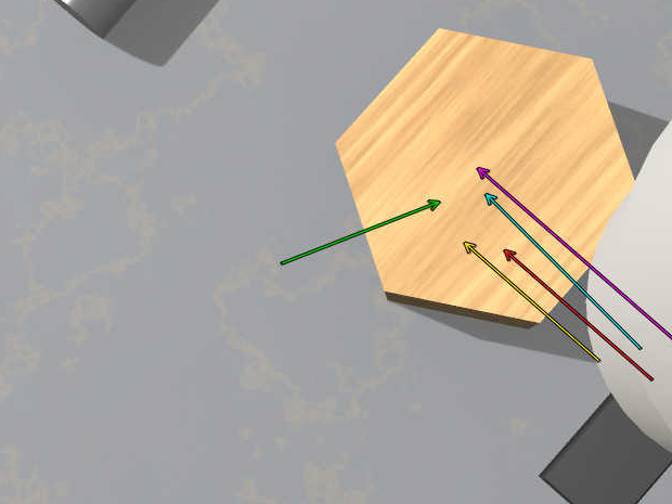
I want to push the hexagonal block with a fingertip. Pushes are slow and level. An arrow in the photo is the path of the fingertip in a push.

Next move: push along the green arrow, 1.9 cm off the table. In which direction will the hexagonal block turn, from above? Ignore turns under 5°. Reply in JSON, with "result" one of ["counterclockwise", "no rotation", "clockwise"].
{"result": "no rotation"}

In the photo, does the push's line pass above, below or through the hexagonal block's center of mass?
Through it

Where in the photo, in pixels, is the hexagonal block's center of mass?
(485, 184)

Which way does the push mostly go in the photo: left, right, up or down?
right
